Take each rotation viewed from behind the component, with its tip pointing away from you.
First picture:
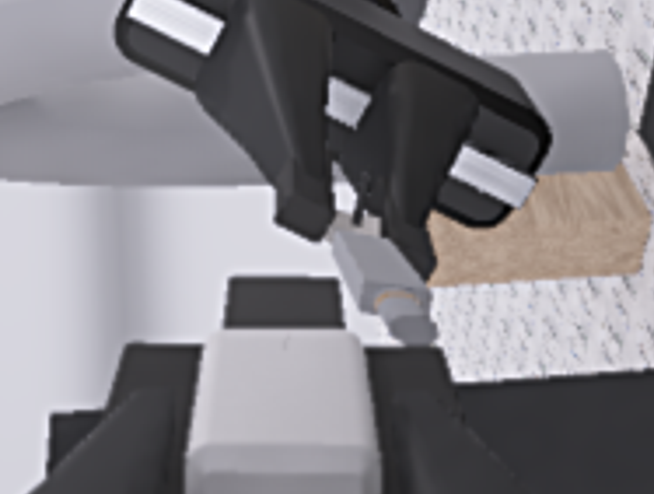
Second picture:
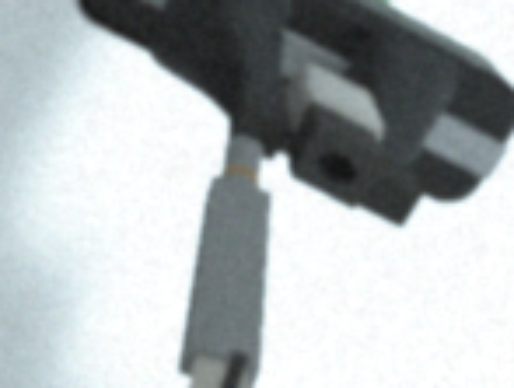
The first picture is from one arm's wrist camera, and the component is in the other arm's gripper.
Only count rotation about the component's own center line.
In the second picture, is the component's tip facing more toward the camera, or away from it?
Away
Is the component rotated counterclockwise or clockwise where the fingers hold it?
Clockwise
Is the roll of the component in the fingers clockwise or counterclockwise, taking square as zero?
Clockwise
